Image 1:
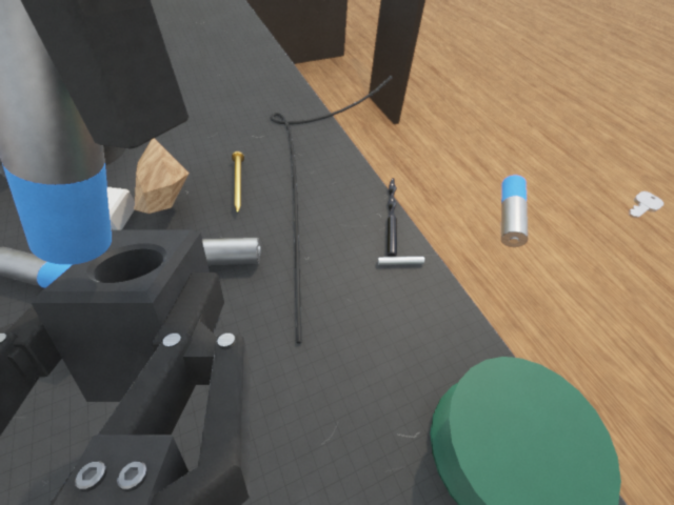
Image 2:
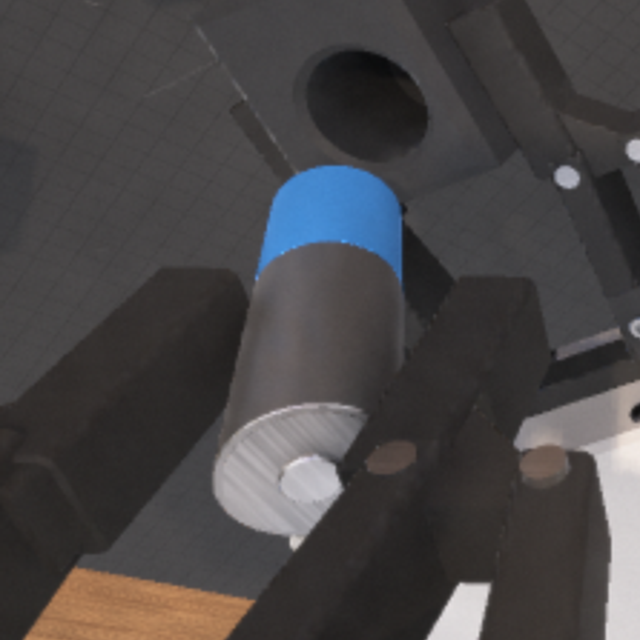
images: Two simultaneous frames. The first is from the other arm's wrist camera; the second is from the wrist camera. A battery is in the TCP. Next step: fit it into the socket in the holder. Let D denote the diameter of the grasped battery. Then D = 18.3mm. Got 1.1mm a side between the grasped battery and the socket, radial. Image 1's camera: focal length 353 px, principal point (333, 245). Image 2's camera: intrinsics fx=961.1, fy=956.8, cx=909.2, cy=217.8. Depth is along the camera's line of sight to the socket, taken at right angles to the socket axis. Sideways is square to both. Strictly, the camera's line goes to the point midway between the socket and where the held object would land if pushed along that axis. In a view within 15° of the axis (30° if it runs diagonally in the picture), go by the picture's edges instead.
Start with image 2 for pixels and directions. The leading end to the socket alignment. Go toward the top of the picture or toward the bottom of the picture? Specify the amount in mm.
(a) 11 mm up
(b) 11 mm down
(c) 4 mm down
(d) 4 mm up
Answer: a
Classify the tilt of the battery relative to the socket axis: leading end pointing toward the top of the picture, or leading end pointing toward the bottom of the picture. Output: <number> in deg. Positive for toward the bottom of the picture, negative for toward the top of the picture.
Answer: -17
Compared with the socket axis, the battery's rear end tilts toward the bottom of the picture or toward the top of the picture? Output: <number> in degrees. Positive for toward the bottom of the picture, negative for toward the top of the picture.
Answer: 17
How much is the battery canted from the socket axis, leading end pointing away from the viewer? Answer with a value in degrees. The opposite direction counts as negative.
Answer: 18
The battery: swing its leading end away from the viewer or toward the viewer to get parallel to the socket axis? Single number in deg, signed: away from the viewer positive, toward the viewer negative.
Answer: -18
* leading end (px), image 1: (72, 239)
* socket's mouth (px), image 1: (128, 261)
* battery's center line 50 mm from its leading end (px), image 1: (34, 51)
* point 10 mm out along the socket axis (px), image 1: (118, 234)
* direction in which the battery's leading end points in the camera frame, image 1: [-0.35, 0.67, 0.65]
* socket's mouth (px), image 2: (363, 110)
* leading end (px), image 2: (337, 215)
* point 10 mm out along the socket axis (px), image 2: (333, 128)
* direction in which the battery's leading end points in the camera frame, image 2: [-0.43, -0.44, 0.79]
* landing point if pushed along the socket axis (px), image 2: (382, 181)
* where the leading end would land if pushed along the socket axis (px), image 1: (92, 284)
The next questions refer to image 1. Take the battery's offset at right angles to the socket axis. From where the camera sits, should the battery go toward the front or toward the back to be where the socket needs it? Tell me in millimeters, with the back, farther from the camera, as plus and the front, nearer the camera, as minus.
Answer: +7 mm
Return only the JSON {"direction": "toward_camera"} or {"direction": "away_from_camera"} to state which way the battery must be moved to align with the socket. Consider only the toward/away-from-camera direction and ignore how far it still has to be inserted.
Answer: {"direction": "away_from_camera"}
